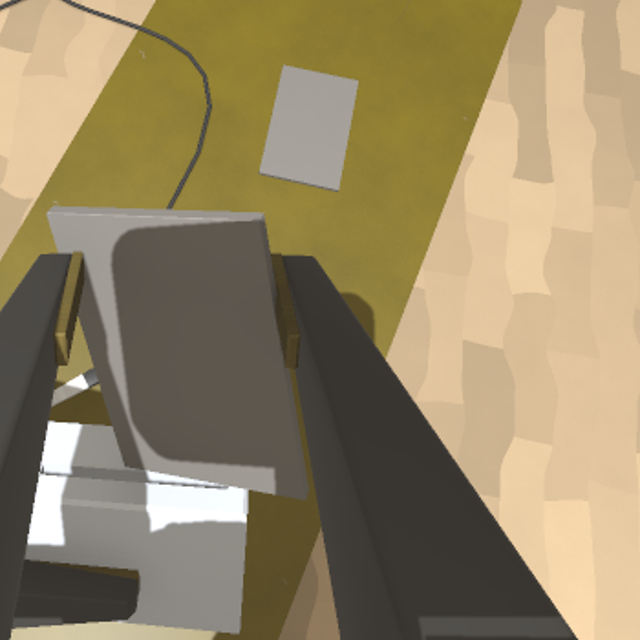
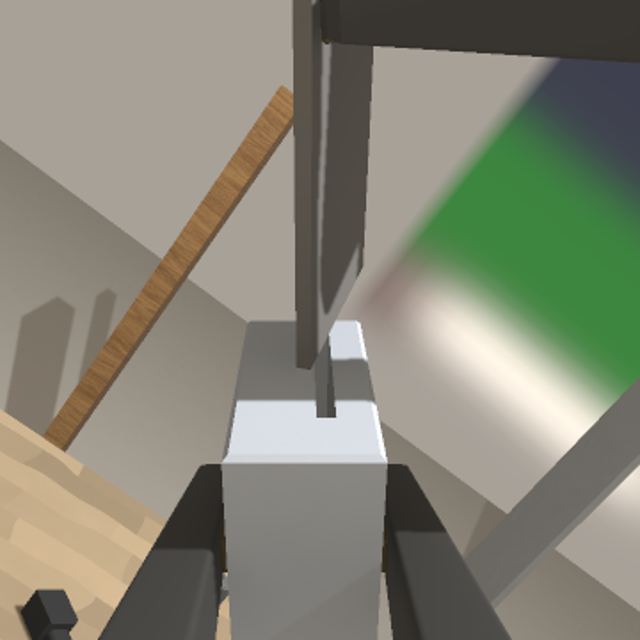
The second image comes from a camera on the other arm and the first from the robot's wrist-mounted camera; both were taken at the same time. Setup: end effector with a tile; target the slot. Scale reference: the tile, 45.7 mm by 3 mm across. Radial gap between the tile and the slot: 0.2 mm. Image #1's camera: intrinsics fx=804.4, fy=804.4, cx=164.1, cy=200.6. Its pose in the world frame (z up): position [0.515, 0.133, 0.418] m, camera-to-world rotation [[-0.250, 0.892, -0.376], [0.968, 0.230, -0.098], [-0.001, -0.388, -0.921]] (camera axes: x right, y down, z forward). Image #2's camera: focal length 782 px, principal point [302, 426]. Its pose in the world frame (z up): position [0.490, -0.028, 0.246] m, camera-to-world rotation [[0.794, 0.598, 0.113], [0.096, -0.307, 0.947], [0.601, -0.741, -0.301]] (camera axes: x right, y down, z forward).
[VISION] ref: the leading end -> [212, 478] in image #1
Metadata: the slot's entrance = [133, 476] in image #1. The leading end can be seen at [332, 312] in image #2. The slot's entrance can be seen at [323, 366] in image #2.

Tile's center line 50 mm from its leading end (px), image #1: [172, 310]
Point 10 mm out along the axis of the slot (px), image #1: [132, 447]
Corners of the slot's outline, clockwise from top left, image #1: [42, 463], [228, 478], [228, 489], [39, 474]
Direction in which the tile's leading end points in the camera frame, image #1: [0.20, 0.86, 0.47]
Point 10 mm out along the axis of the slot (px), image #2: [323, 317]
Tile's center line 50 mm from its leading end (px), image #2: [338, 66]
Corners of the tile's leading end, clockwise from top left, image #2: [350, 266], [363, 267], [310, 370], [296, 368]
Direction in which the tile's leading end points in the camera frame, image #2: [0.00, 0.79, 0.62]
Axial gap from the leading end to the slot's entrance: 4 mm
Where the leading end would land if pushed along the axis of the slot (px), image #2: [332, 331]
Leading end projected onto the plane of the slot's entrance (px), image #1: [212, 491]

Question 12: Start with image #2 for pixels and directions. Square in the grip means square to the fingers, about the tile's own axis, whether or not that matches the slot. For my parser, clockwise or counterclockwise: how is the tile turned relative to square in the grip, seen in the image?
clockwise

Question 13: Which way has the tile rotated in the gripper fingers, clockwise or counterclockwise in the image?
Clockwise

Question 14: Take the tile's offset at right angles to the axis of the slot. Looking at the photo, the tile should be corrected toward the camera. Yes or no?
Yes

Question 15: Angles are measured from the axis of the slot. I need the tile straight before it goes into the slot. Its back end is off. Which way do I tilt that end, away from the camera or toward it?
Away from the camera.

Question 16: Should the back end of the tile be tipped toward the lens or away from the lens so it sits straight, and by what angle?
Away from the lens, 11°

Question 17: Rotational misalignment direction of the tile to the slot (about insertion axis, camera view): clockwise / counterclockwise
clockwise

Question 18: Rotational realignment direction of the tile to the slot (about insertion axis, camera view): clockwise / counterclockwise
counterclockwise

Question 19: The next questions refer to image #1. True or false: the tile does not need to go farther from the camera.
False

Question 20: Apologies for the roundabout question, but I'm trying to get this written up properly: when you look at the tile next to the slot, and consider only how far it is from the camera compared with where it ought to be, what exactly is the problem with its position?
It's too close to the camera
